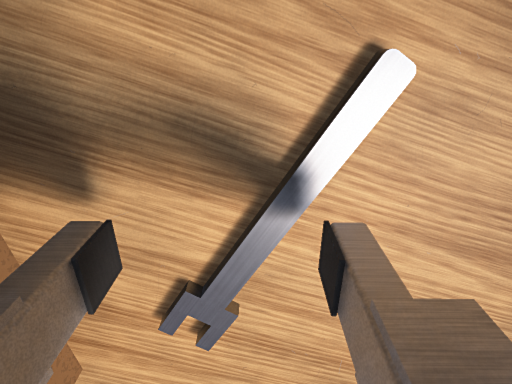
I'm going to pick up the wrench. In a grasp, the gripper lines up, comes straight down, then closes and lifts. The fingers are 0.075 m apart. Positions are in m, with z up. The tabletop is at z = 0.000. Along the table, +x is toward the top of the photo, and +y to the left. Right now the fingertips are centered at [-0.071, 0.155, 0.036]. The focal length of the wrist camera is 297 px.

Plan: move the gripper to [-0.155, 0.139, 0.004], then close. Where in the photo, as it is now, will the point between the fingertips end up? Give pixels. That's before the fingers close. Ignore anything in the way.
[261, 332]

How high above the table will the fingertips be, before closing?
0.004 m

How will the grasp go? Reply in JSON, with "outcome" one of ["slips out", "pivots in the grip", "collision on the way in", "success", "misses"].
{"outcome": "collision on the way in"}
